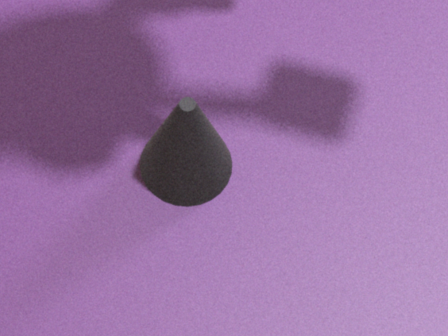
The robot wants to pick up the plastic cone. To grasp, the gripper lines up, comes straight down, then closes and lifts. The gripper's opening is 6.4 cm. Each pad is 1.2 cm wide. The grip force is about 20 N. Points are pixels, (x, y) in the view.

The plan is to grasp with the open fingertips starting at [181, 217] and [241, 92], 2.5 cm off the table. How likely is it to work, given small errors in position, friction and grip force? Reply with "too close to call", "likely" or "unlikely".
too close to call
